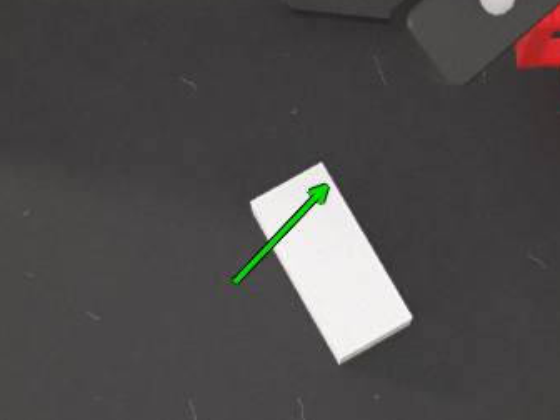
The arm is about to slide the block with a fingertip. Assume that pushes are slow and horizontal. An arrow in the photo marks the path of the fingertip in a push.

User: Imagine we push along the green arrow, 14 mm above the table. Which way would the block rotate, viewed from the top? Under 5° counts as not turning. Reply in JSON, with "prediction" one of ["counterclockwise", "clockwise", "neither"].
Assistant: {"prediction": "clockwise"}
